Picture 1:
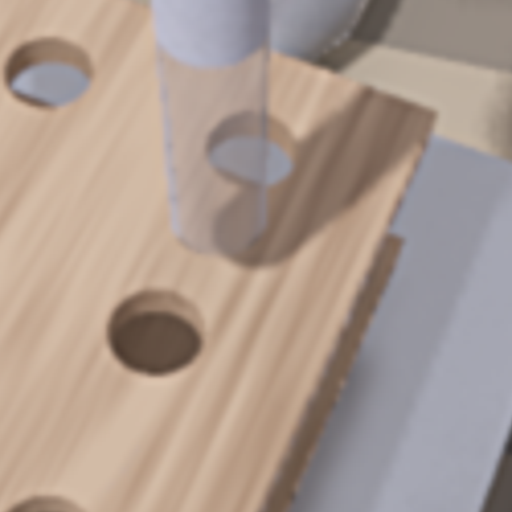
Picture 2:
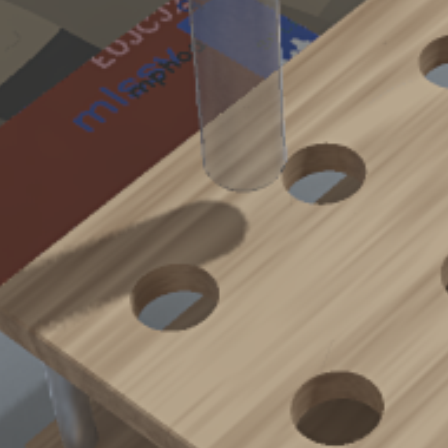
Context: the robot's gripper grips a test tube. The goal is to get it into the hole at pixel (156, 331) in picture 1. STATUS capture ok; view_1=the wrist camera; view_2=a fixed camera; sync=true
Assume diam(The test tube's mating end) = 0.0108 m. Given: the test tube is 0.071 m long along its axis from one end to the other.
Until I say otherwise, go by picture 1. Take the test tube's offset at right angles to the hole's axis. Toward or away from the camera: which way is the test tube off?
Away from the camera
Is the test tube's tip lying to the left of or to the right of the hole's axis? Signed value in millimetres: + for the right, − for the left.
6.7
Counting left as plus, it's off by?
-6.7 mm
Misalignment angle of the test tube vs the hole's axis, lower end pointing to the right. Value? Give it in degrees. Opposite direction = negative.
3
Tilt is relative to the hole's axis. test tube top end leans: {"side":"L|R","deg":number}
{"side":"L","deg":3}
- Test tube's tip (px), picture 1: (218, 220)
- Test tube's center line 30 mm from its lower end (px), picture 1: (213, 55)
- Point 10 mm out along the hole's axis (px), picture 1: (155, 289)
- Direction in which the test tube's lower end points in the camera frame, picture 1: [0.03, 0.52, 0.86]
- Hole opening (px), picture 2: (323, 173)
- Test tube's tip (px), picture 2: (245, 164)
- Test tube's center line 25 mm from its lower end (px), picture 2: (235, 22)
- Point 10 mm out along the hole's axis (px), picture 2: (318, 120)
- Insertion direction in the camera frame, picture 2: [0.03, 0.69, 0.72]
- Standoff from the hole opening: 9.3 mm
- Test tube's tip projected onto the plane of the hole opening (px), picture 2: (251, 213)
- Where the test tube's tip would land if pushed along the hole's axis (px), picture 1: (215, 261)
